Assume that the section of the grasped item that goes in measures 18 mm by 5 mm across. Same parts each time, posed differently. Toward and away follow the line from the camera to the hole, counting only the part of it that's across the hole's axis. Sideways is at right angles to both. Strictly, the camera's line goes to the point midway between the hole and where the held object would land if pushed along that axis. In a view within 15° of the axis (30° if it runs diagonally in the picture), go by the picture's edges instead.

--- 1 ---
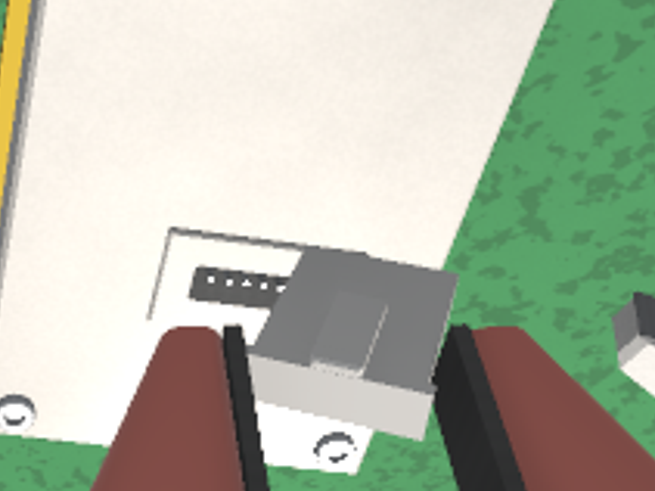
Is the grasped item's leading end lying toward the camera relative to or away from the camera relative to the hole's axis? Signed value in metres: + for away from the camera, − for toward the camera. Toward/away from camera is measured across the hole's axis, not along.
-0.0087
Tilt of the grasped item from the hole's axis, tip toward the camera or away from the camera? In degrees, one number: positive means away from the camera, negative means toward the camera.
14
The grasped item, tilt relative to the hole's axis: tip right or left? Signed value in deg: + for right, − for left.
20
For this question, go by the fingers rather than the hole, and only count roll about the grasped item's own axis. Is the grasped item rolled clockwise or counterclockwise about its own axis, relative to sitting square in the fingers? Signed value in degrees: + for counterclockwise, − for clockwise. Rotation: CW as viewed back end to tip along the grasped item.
-1
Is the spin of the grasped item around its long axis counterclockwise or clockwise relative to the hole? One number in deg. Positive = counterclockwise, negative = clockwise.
8
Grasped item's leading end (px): [377, 276]
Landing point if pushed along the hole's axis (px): [345, 201]

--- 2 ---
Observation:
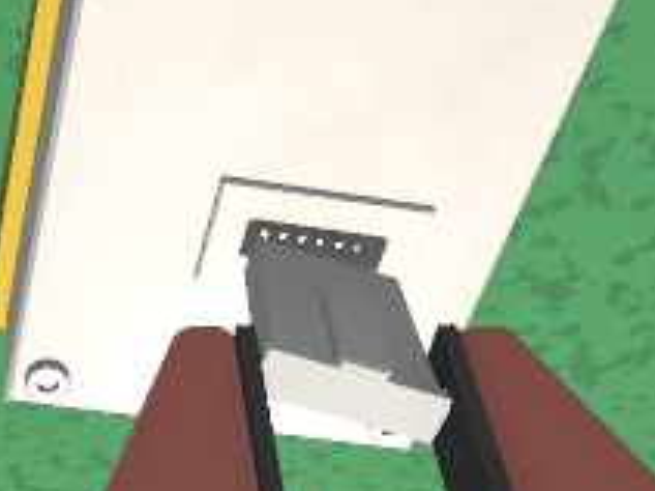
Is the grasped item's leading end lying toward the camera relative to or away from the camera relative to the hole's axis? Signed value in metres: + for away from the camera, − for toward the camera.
-0.0026
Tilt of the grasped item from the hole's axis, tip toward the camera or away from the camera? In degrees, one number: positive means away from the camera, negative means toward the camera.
8
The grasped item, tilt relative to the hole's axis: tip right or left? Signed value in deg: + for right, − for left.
2
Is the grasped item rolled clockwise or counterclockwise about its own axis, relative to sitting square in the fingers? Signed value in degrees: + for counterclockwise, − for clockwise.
-15
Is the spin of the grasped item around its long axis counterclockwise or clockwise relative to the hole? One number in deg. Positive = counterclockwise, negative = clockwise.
-6
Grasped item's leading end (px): [320, 275]
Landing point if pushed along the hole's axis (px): [304, 231]

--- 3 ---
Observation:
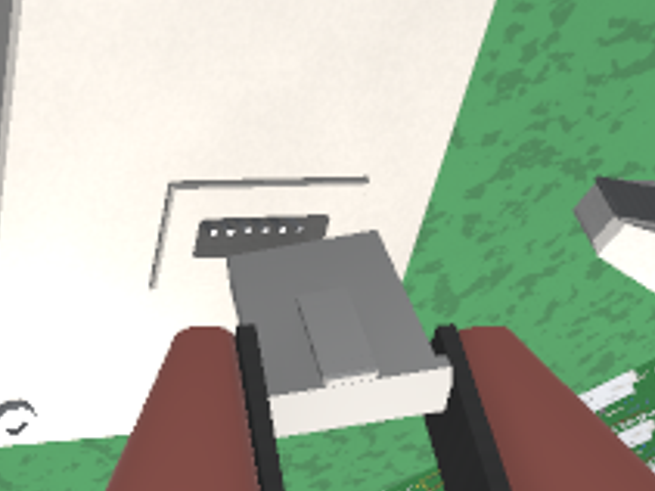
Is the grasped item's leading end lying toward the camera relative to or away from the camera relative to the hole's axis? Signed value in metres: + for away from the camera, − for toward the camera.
-0.0023
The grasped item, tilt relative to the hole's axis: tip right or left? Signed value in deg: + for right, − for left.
12
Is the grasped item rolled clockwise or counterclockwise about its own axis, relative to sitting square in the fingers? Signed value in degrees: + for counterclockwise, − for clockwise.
12
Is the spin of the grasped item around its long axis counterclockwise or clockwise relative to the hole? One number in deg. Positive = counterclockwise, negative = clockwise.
19
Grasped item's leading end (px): [302, 259]
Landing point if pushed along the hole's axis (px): [262, 216]

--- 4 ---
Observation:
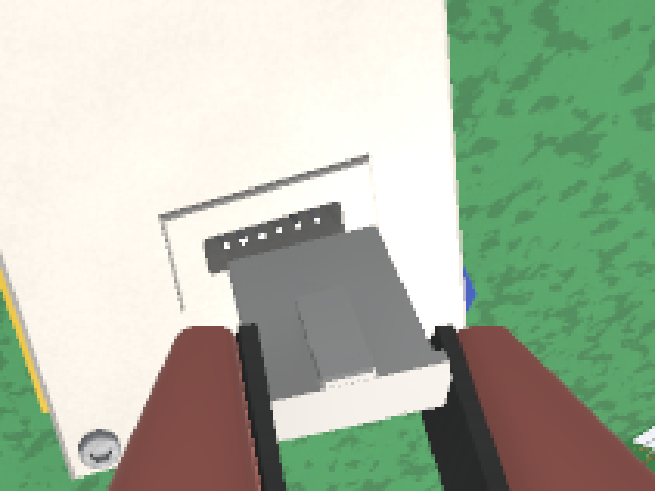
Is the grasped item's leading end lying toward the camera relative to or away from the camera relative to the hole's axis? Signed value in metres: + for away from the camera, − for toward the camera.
-0.0044
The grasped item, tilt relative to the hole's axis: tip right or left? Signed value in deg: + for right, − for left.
6
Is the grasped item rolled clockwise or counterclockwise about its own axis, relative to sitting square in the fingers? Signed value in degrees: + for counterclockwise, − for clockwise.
17
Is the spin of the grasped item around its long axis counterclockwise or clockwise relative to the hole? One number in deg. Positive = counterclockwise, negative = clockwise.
1
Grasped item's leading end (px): [303, 259]
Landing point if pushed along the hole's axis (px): [272, 206]

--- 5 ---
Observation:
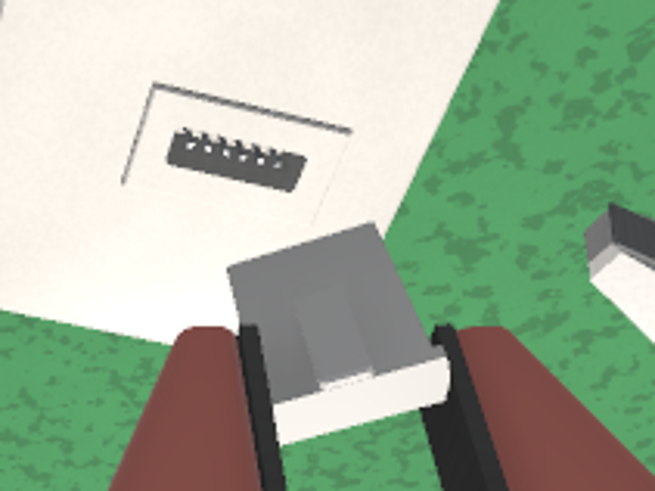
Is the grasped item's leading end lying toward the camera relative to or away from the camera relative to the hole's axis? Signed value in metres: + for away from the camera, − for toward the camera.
0.0032
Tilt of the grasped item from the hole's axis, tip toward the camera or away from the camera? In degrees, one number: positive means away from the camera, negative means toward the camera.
0
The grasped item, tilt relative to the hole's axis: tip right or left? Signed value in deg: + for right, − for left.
0
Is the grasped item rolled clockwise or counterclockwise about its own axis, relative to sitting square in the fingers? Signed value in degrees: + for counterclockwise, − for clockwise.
20
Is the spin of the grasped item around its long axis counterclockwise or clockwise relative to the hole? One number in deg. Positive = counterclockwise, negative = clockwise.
34
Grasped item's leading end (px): [303, 259]
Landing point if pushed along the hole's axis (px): [272, 170]

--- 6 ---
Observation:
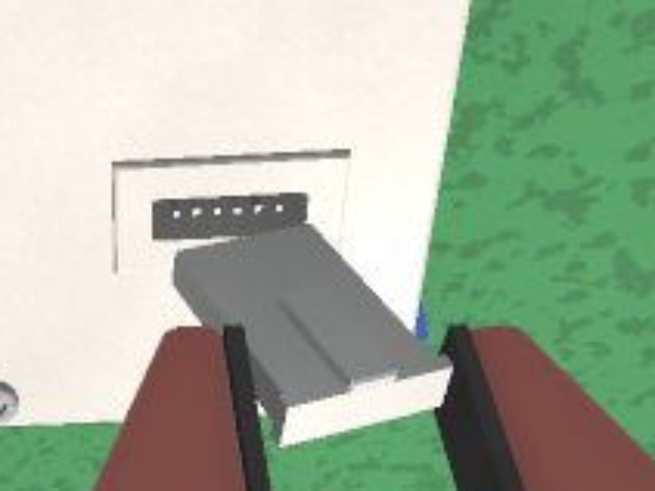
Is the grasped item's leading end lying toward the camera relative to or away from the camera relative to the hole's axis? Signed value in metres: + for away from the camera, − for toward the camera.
0.0025
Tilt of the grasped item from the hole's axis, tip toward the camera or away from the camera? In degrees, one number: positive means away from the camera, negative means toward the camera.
-11
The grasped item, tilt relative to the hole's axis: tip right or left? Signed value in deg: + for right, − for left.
-17
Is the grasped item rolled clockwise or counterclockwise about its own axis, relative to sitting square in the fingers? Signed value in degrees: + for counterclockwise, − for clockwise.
-1
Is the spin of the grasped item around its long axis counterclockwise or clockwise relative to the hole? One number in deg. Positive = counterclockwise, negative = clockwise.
-3
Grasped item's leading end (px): [241, 253]
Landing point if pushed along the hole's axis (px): [236, 233]

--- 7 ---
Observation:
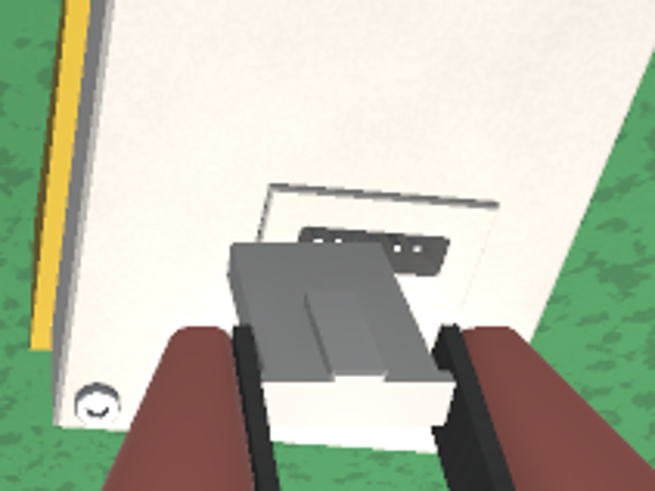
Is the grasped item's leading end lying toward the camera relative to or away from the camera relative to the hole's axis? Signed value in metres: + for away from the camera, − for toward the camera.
-0.0045
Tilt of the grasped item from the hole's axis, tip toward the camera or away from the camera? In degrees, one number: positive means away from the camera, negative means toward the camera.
0
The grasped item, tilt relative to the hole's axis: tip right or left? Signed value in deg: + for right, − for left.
0
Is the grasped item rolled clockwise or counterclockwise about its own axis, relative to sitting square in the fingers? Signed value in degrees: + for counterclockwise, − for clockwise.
0
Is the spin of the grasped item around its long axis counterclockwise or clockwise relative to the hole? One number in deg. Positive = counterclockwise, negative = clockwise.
5
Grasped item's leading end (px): [303, 259]
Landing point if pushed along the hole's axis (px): [298, 247]

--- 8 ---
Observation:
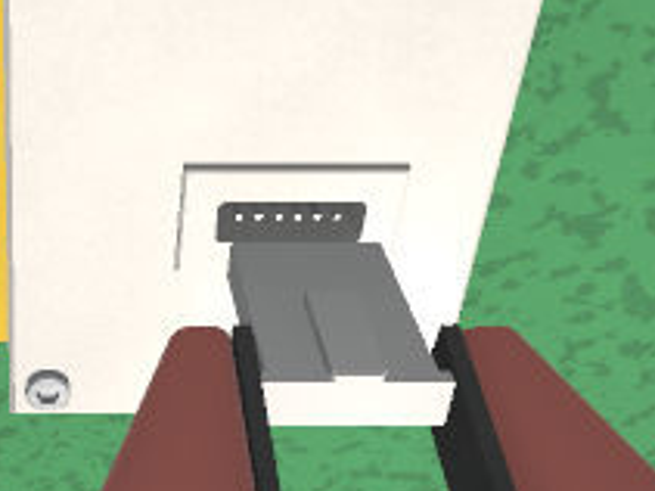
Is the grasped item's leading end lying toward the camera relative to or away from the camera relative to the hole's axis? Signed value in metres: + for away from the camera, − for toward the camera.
0.0000
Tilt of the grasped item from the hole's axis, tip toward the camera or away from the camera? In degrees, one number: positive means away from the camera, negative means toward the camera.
0
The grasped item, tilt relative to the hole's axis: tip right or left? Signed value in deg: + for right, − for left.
0
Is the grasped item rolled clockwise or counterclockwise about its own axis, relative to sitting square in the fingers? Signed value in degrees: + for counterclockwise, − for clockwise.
0
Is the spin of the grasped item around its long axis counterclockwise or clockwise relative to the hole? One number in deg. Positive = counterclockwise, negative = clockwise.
0
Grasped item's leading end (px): [303, 259]
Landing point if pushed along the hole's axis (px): [290, 222]
